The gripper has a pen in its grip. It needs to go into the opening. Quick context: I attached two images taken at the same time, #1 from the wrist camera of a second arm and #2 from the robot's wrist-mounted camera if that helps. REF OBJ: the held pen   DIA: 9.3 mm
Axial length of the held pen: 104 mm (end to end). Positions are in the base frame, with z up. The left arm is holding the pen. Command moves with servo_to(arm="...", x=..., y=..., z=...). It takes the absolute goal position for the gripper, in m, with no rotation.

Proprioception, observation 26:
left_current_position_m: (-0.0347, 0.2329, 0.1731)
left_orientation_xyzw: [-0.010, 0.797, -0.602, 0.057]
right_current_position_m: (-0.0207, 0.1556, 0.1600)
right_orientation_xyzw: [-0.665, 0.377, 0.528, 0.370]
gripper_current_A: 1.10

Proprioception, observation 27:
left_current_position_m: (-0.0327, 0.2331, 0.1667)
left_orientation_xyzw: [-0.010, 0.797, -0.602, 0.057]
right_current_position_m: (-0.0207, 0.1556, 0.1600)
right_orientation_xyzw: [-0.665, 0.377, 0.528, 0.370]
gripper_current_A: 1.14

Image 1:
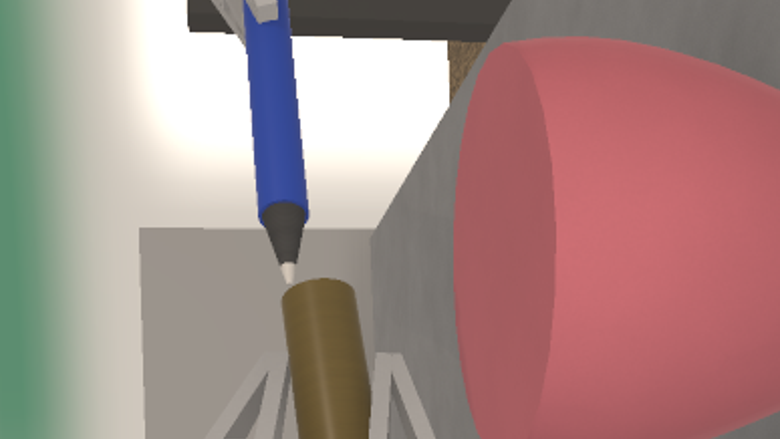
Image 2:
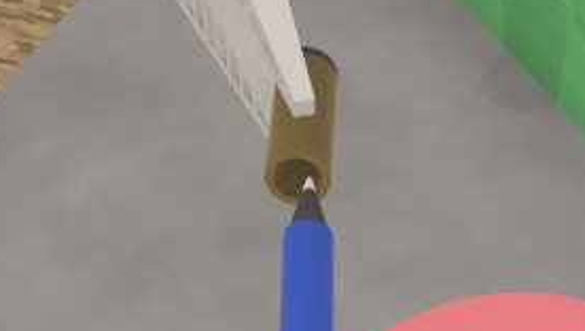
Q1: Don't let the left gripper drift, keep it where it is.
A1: servo_to(arm="left", x=-0.0327, y=0.2331, z=0.1667)
